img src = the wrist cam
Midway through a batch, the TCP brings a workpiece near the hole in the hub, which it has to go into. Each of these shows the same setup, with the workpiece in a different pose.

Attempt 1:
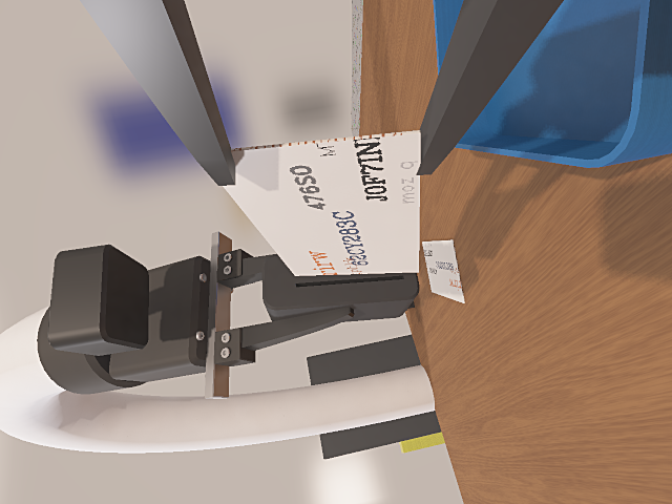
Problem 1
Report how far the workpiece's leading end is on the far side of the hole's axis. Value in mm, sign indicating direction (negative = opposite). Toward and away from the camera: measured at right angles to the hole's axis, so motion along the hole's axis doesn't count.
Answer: -6
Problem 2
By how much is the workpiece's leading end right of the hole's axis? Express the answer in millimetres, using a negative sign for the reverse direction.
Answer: 1
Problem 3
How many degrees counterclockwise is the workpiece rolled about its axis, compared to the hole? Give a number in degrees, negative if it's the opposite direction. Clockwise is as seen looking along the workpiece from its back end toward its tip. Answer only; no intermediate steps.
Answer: -7.6
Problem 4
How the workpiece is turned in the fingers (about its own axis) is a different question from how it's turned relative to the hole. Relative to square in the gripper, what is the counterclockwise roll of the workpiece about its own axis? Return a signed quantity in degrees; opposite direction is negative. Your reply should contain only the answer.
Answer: -7.7
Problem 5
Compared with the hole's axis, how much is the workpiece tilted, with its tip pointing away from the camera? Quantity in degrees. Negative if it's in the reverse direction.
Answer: 3.2
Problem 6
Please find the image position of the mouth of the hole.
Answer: (350, 281)

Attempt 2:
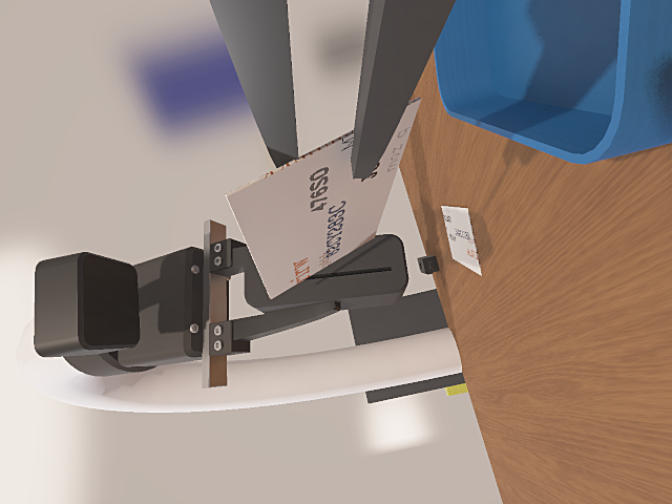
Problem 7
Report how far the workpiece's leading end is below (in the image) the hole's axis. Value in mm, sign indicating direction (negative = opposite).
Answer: 0
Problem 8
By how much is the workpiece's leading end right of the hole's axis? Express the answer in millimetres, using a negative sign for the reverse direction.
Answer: -3
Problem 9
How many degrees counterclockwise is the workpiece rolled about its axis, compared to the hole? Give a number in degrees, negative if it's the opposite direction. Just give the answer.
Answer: 28.0
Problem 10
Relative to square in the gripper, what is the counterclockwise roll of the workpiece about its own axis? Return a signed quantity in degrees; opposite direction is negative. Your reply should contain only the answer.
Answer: 28.0
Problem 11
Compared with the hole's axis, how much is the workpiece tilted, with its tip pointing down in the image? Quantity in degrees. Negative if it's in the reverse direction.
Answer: 4.8
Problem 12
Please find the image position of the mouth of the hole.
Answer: (334, 274)

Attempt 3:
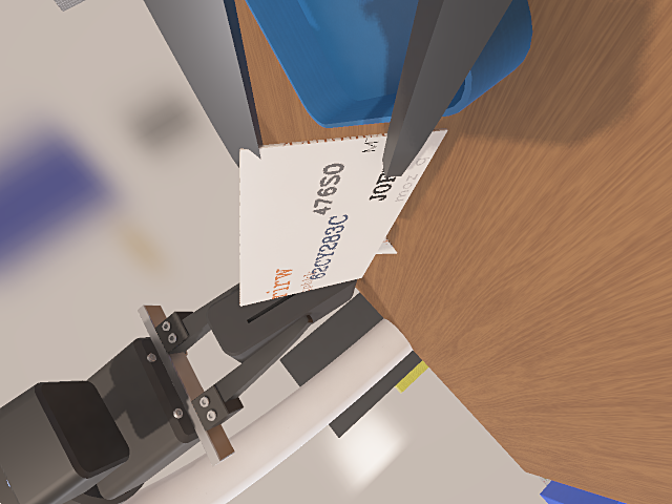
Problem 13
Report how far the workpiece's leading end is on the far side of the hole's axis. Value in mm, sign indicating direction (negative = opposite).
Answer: -10
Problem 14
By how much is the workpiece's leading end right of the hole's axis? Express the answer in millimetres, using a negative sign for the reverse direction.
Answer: 4
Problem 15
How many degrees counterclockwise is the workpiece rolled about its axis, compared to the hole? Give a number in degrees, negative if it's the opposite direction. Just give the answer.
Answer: -14.9
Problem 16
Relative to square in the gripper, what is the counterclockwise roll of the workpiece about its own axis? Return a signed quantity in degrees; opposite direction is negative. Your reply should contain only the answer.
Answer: 14.1
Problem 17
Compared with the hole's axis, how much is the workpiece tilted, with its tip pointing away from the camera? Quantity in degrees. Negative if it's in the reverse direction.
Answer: -6.3
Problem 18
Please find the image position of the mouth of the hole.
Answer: (295, 292)

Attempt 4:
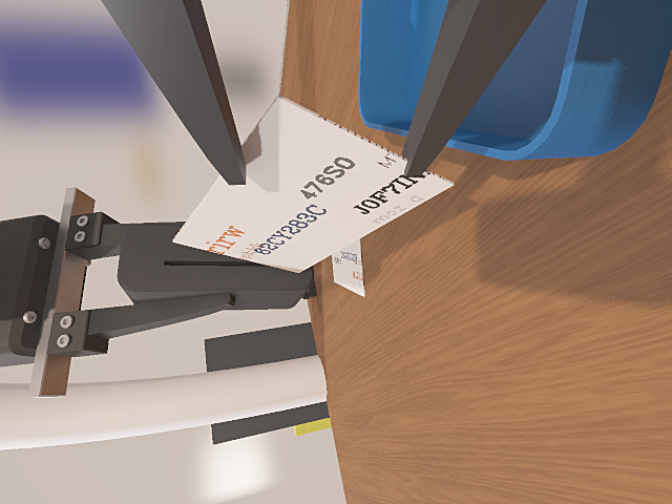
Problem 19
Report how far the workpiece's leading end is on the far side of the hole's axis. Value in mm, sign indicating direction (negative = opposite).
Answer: 0
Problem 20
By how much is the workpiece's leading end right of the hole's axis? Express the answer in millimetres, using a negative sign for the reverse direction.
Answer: 3
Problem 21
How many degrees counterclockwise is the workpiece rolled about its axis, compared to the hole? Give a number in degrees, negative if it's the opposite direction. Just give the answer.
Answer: -6.6
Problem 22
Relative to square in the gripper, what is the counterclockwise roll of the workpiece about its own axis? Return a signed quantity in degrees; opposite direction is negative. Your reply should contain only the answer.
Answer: -7.1
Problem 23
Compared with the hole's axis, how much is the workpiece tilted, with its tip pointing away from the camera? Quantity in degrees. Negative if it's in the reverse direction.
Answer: -1.7
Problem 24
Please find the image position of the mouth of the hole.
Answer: (234, 263)
